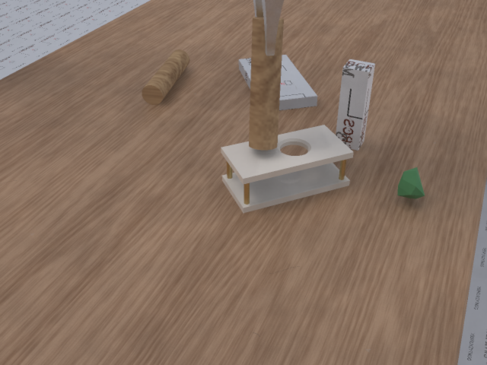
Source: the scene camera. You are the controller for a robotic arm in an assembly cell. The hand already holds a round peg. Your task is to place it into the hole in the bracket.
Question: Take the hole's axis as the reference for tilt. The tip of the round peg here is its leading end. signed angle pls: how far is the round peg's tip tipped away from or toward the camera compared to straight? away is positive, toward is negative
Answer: -14°

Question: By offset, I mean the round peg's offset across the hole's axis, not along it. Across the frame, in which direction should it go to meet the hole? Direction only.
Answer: right

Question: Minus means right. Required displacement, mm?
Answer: -27.3 mm

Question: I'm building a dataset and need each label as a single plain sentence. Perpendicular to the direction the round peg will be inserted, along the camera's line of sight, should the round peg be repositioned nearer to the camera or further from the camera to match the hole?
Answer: It should be repositioned further from the camera.

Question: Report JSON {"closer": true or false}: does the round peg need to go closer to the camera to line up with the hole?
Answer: {"closer": false}

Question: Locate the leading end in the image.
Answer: (262, 145)

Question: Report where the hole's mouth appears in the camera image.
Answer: (294, 146)

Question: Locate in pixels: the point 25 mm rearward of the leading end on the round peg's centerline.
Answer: (264, 117)

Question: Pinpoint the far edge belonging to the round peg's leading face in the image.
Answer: (263, 141)

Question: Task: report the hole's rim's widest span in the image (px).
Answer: 29

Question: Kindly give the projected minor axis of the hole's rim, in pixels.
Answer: 15

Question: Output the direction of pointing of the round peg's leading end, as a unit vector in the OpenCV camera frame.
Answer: [-0.03, 0.93, 0.37]

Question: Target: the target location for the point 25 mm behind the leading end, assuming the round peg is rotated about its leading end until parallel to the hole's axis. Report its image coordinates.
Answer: (263, 120)

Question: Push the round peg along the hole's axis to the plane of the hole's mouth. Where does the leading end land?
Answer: (262, 151)
